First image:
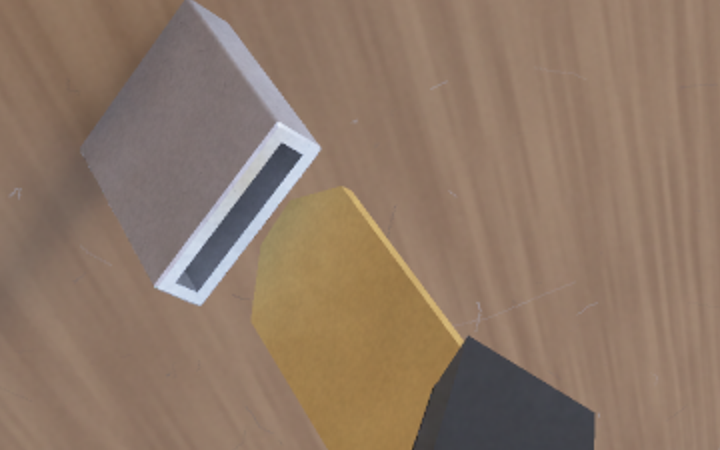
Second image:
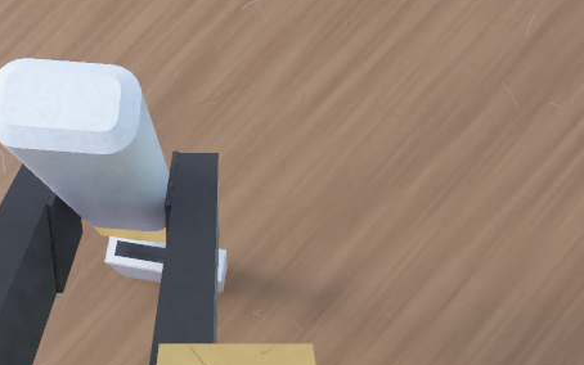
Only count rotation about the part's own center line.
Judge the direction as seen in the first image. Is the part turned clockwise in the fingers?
yes

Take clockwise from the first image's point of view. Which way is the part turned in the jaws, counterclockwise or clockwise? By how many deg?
5 deg clockwise
